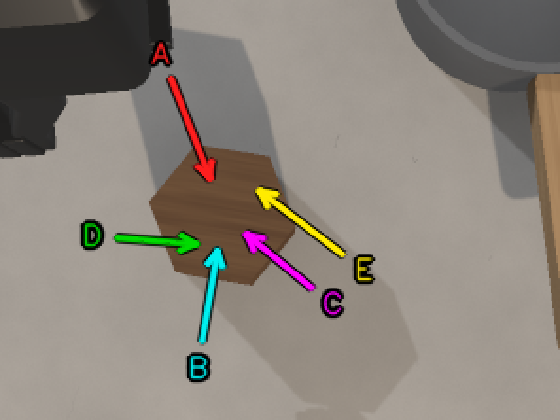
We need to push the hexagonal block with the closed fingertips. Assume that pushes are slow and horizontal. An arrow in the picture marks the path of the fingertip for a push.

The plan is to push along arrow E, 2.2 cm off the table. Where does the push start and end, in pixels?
From (342, 254) to (259, 191)

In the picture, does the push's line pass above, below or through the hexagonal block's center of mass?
Above it

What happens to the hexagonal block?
It slides, and turns counterclockwise by about 40° (seen from above).
